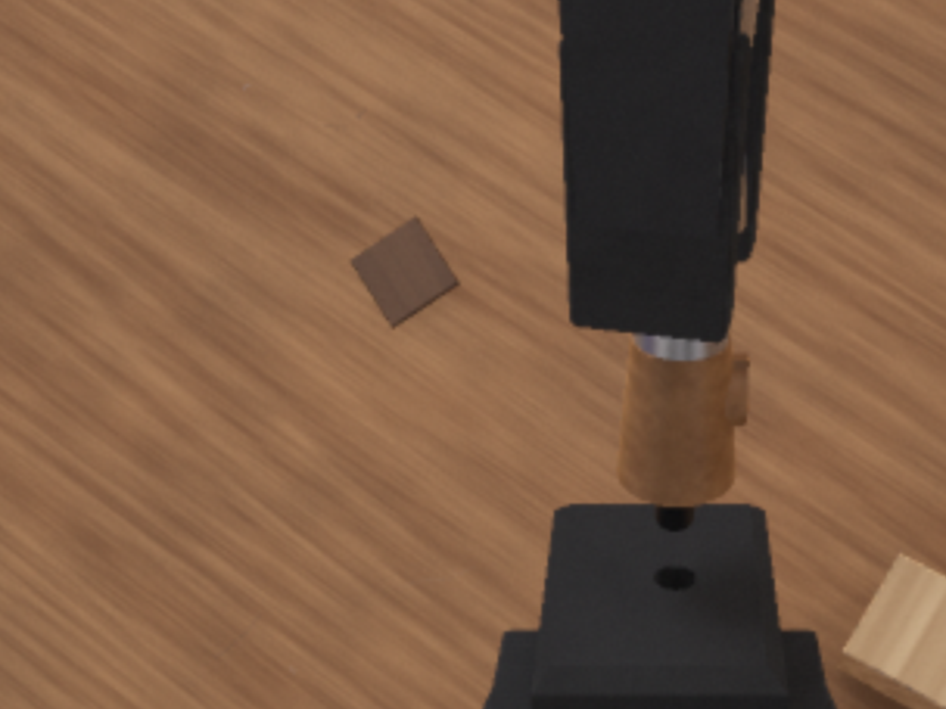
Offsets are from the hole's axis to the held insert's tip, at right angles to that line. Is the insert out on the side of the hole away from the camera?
No
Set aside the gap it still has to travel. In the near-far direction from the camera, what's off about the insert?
It's too near the camera.
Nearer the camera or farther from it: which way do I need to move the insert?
Farther from it.
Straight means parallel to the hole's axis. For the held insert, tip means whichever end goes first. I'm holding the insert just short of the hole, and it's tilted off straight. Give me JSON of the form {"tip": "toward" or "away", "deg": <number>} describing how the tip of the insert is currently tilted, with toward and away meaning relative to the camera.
{"tip": "away", "deg": 5}
